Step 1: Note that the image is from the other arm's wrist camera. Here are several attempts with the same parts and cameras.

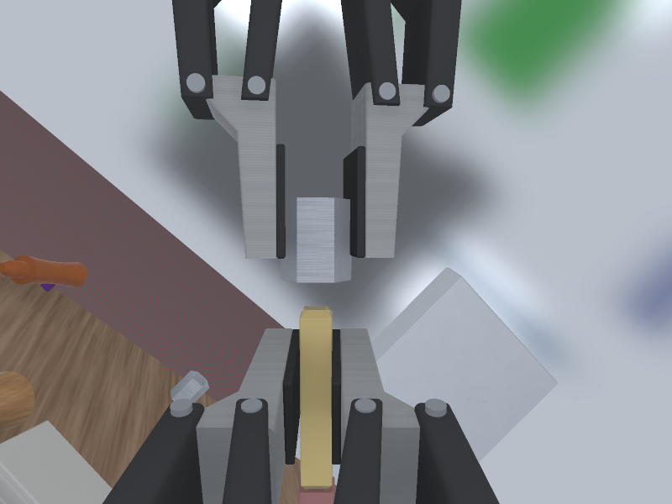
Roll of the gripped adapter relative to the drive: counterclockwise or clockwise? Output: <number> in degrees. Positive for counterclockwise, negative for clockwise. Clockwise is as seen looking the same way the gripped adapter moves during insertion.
1

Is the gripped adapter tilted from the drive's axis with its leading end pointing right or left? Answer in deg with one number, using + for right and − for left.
0

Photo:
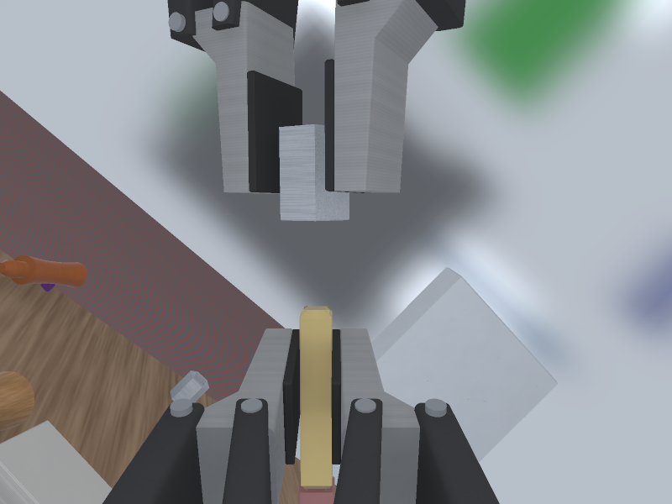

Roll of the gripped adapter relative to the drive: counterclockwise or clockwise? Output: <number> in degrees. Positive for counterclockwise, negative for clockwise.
-27

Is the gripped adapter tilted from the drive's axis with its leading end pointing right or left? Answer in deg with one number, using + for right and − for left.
0

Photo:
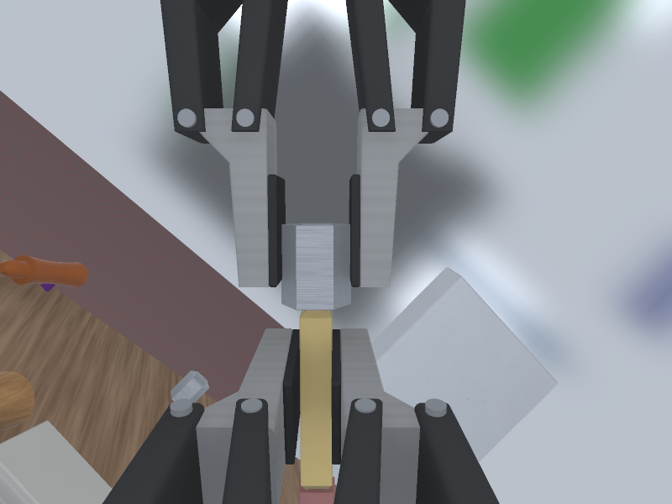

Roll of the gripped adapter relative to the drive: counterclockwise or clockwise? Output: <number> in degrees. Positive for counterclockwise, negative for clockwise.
0

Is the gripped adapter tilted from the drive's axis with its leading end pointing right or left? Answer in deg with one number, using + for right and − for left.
0

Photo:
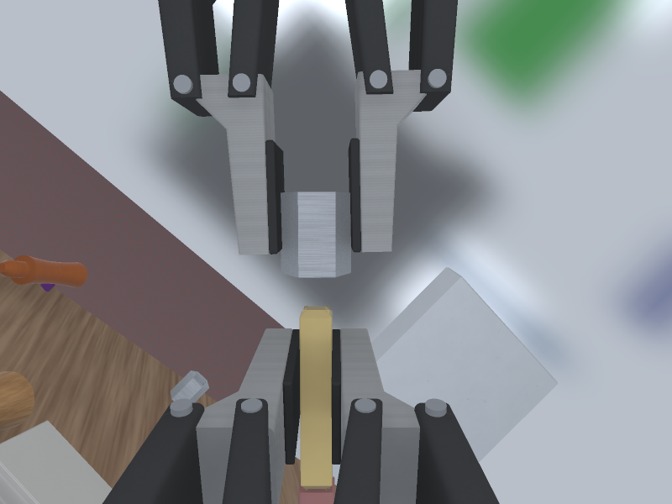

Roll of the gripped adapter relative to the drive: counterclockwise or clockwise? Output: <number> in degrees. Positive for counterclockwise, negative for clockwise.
4

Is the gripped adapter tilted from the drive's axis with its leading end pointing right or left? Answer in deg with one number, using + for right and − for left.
0

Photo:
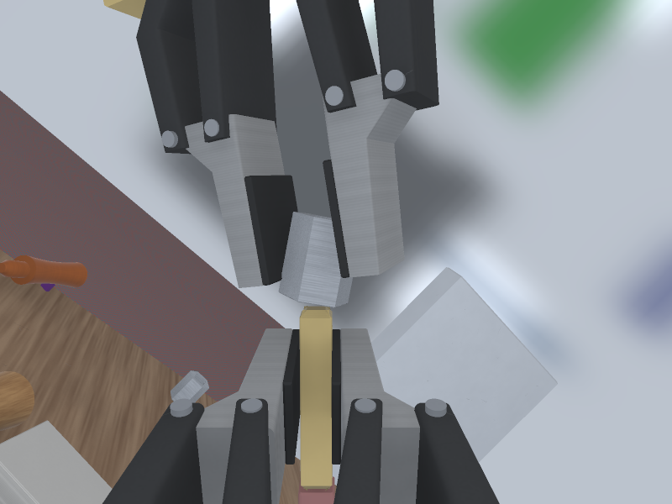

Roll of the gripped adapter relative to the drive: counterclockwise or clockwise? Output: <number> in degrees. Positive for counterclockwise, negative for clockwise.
8

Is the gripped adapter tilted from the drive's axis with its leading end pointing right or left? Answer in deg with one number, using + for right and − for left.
-11

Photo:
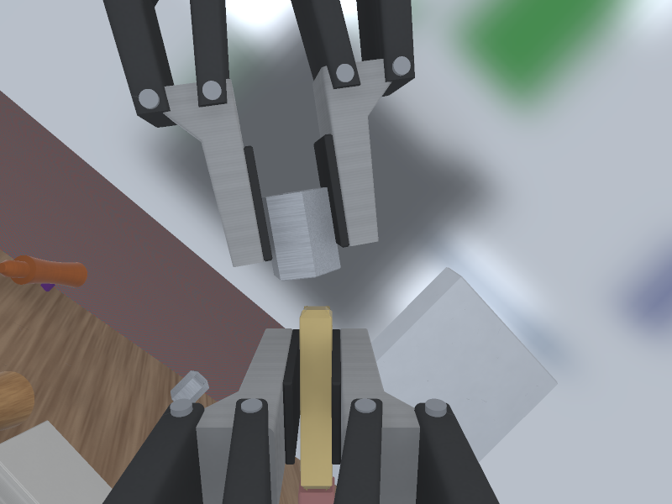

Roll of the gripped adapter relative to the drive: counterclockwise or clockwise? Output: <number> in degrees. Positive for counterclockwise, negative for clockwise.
-13

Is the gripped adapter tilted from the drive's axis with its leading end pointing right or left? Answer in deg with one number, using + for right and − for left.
9

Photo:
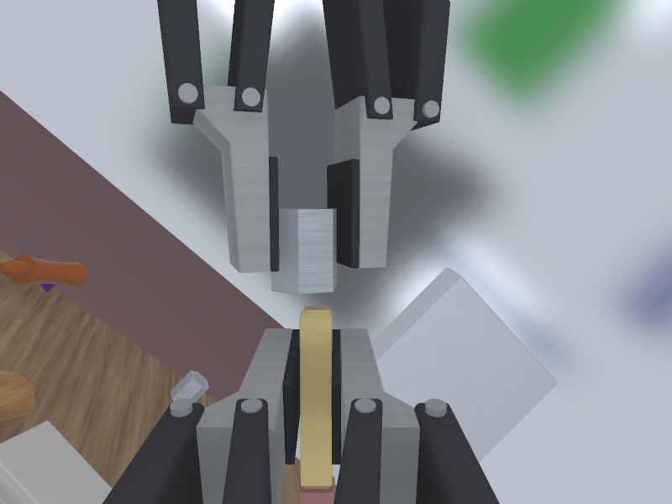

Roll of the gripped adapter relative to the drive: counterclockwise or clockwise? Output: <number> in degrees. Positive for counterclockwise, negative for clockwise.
24

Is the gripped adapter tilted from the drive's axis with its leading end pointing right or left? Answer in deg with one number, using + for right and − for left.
0

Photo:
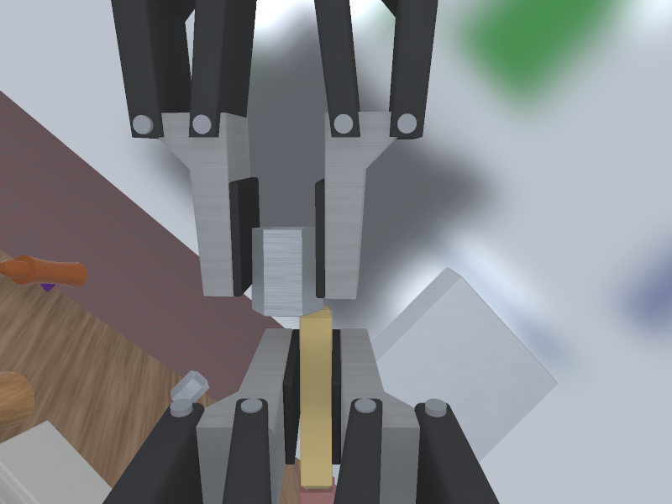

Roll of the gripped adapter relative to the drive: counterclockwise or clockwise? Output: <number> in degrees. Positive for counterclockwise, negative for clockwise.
-2

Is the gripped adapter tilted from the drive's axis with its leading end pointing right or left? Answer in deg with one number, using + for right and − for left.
0
